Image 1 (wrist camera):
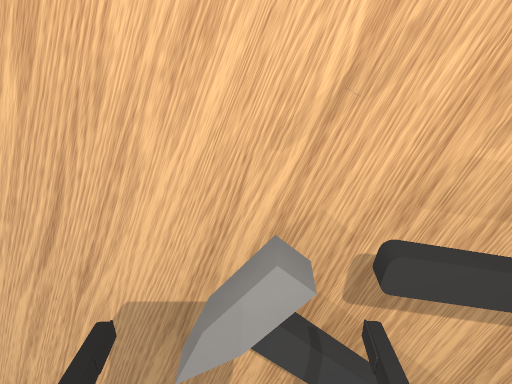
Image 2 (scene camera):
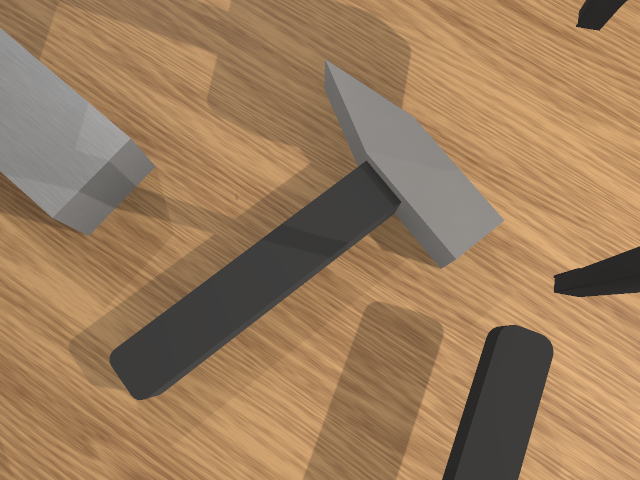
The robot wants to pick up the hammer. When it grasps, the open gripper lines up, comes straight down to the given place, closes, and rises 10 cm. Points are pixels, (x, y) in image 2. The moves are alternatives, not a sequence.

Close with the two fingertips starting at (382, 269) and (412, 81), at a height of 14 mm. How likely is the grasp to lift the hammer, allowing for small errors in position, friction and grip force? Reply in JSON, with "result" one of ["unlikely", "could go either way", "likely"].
{"result": "could go either way"}

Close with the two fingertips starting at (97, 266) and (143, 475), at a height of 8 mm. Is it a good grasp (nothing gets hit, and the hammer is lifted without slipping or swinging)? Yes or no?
No
